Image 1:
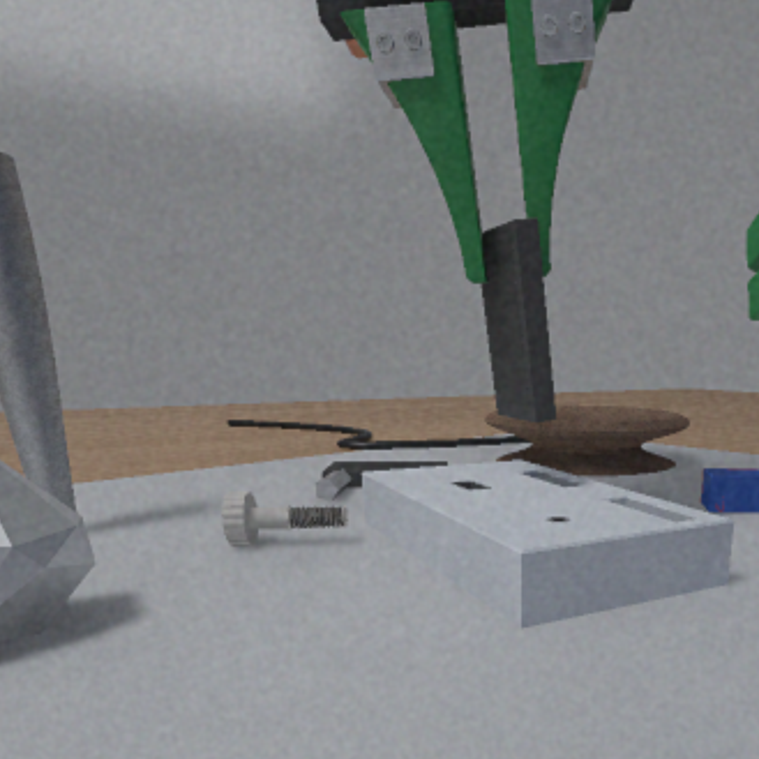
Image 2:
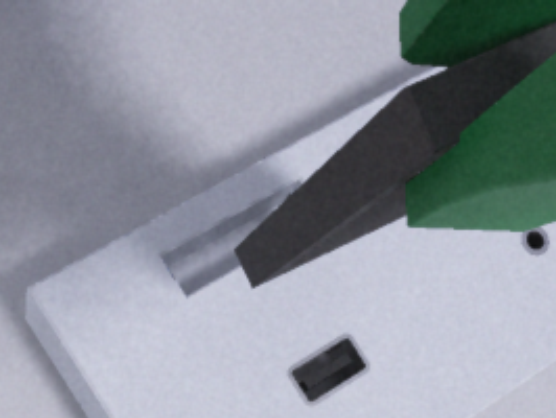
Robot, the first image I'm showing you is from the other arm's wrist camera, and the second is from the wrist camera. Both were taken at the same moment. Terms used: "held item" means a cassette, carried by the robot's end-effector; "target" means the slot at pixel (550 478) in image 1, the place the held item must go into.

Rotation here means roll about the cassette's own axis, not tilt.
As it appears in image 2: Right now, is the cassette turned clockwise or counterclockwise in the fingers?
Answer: Counterclockwise
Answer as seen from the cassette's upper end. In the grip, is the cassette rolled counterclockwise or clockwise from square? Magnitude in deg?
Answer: Counterclockwise, 25°
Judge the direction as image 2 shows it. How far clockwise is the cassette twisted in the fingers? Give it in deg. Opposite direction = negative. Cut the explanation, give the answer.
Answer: -25
